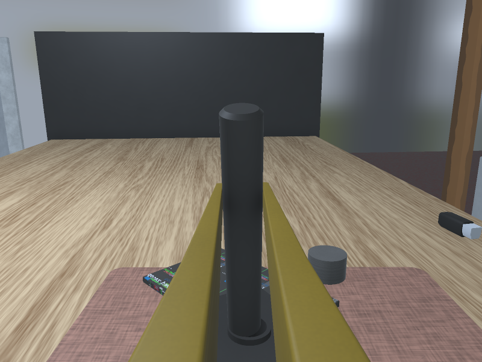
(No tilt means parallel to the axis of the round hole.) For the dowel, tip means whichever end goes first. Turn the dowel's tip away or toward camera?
toward
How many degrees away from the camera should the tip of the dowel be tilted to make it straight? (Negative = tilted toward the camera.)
-14.4°
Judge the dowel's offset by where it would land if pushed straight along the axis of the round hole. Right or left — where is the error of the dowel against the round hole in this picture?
Left
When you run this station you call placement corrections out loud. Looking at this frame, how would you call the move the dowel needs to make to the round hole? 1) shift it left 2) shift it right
2
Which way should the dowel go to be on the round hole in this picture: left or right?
right
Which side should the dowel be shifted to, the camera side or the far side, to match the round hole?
The far side, 1.7 mm.
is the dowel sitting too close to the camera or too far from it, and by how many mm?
too close to the camera, 1.7 mm
